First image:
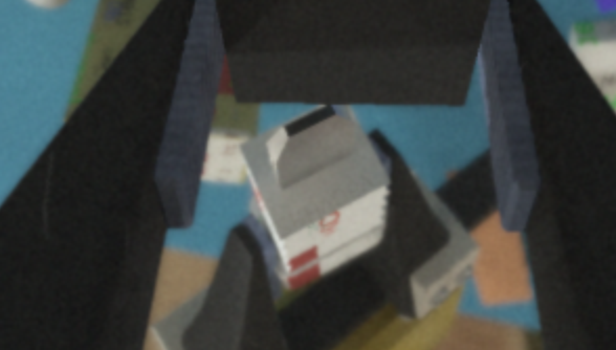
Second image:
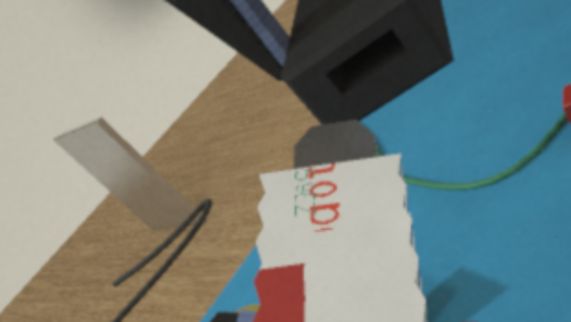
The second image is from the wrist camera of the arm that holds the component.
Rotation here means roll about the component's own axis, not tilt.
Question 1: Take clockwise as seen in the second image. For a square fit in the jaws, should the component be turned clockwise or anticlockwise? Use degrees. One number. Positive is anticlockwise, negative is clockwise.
-10
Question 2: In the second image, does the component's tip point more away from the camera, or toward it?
away
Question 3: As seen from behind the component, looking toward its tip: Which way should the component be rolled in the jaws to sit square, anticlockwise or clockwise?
clockwise
